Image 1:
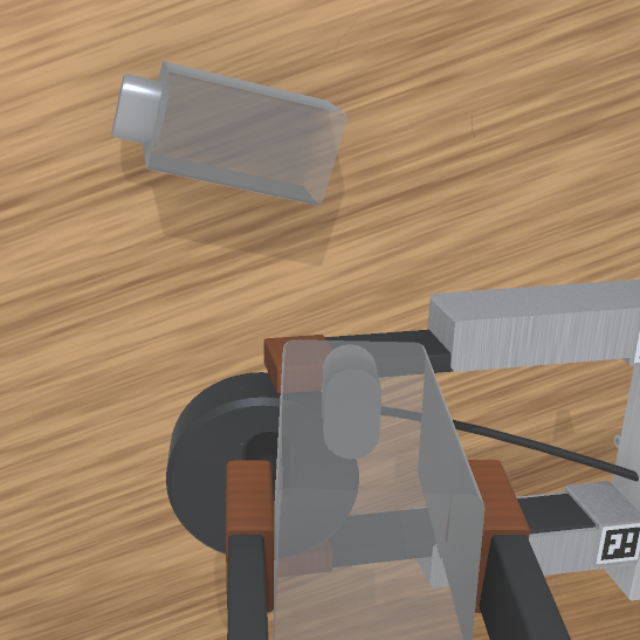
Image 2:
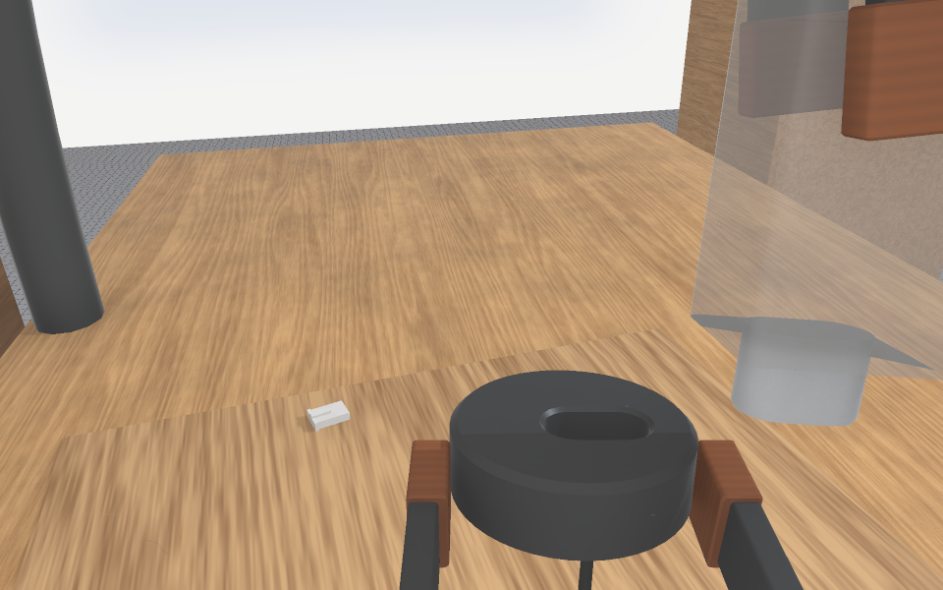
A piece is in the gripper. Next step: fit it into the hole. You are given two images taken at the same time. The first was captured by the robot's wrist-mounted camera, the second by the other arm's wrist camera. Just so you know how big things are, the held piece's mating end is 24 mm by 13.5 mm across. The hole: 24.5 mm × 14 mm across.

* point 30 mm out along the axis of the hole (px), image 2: (604,299)
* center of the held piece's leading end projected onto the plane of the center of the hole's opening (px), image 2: (782,469)
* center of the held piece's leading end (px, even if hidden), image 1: (348,385)
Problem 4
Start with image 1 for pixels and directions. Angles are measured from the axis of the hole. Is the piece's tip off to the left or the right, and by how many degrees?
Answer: The right, 3.6°
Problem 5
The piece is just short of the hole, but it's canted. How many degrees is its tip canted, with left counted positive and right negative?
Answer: -3.6°
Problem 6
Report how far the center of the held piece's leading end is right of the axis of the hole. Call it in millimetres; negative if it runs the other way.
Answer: 24.9
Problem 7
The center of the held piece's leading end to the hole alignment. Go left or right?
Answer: left
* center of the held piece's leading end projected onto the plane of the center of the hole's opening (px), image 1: (342,362)
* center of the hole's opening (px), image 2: (596,422)
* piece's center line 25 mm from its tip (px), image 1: (354,429)
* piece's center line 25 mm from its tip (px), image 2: (816,288)
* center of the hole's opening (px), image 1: (269,469)
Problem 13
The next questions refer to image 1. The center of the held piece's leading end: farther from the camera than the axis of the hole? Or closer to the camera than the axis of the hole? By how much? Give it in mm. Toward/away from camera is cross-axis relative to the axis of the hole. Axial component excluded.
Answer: 31.2 mm closer
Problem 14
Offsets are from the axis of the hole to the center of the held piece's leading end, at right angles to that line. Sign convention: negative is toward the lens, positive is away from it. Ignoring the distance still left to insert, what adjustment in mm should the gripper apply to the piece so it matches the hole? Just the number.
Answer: 31.2
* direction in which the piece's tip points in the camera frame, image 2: [-0.07, 0.97, 0.25]
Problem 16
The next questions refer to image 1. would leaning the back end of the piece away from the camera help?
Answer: yes
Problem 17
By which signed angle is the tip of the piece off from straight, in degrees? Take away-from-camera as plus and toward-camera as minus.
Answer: +4.6°
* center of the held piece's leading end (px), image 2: (792,411)
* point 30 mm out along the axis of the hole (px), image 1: (273,535)
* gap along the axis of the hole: 13.3 mm
